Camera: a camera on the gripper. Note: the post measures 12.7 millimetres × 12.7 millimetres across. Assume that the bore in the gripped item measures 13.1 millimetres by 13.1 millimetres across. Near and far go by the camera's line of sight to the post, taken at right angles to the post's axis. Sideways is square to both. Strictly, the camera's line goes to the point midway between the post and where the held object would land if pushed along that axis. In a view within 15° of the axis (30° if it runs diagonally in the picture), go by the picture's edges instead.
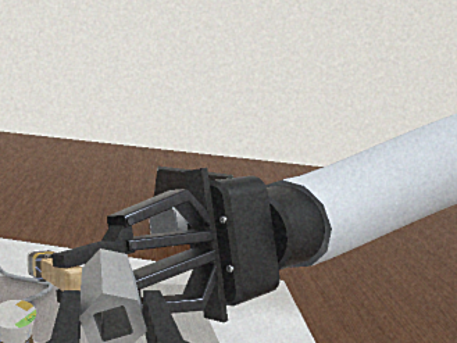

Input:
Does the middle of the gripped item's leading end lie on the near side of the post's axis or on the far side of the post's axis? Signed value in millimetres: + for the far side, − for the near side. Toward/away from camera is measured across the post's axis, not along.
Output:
9
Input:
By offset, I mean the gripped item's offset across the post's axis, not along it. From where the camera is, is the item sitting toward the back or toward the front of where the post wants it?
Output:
back
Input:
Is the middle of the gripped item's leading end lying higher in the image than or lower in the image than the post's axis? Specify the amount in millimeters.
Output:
higher, 10 mm
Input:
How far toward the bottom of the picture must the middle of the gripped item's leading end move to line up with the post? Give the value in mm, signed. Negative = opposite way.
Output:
10
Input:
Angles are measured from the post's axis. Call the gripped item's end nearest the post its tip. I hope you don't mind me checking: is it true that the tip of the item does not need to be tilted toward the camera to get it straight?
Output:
No
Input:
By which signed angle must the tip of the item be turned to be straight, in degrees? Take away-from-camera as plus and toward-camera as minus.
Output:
-11°
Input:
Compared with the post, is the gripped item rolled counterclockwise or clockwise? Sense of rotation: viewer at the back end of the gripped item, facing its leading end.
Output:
counterclockwise
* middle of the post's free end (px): [77, 281]
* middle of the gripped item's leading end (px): [108, 272]
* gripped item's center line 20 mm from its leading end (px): [110, 291]
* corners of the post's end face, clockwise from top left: [67, 272], [85, 270], [86, 289], [68, 292]
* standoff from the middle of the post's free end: 14 mm
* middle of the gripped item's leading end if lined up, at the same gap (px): [85, 285]
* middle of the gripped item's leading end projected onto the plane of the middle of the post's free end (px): [99, 269]
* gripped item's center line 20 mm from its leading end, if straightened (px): [124, 278]
